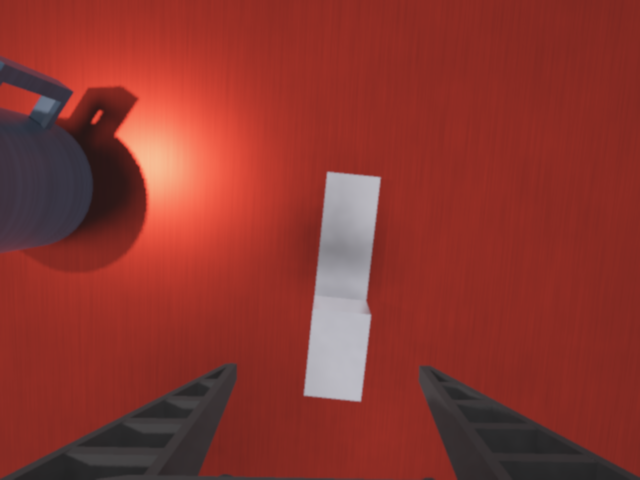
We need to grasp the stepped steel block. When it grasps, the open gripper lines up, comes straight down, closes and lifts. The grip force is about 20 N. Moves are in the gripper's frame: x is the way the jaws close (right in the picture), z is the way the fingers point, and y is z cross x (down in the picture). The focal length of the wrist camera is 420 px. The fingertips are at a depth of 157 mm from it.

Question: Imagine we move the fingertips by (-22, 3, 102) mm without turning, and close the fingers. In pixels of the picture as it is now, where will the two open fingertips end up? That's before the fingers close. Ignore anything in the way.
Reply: (236, 305) and (346, 306)

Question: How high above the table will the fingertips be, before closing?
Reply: 27 mm

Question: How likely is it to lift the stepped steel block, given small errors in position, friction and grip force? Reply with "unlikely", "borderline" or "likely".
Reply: unlikely

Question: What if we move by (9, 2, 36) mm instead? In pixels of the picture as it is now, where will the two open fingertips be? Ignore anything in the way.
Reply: (272, 344) and (421, 345)

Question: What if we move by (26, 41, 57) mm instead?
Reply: (312, 401) and (443, 402)

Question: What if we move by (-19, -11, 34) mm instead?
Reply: (209, 317) and (360, 318)

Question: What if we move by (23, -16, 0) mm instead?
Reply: (298, 329) and (483, 331)
